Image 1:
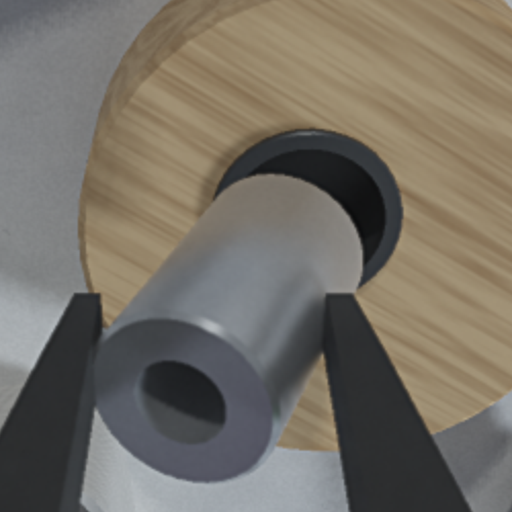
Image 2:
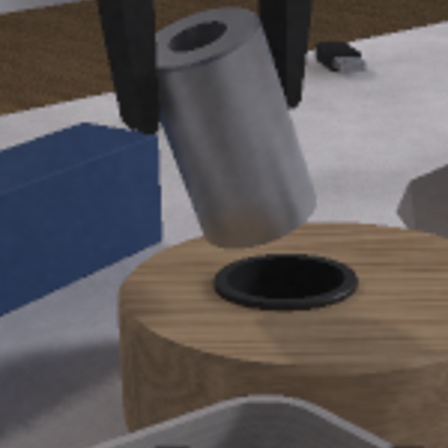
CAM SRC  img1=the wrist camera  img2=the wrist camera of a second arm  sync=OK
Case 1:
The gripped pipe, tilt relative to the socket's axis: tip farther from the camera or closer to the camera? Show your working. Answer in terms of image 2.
If it were straight, the gripped pipe would be seen about 72° from end-on
It's seen about 61° from end-on
Its back end leans 72 - 61 = 11° closer to the camera, so its tip points farther from the camera
So: farther
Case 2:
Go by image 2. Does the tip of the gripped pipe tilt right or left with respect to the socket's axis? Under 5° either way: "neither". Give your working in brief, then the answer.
Tip at (259, 214)
30 mm back along its center line: (219, 100)
If it were straight, that would be at (258, 85)
The difference has a component of 38.2 px left
At about 4.53 px/mm, that's 38.2 / 4.53 = 8.4 mm
Its back end leans asin(8.4 / 30) = 16° that way, so its tip points right
So: right
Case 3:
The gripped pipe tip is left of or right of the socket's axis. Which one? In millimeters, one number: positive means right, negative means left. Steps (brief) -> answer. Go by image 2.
Tip at (259, 214), socket at (285, 277)
Gap along the axis ≈ 15.9 mm
Pushed straight in, it lands at (260, 279)
Its miss has a component of 25.2 px left
Scale that way ≈ 4.24 px/mm
Offset = 25.2 / 4.24 = 5.9 mm
So: -5.9
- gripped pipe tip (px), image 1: (280, 251)
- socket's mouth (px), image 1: (306, 221)
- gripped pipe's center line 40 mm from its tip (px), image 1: (194, 380)
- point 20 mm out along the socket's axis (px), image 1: (315, 275)
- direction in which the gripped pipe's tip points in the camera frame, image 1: [0.37, -0.44, 0.82]
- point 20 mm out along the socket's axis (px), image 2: (285, 195)
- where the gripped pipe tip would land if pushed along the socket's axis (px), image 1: (275, 210)
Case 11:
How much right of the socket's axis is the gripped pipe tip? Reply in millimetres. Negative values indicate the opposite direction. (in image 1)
-5.1
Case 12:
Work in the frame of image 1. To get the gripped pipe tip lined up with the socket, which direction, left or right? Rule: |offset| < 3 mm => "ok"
right
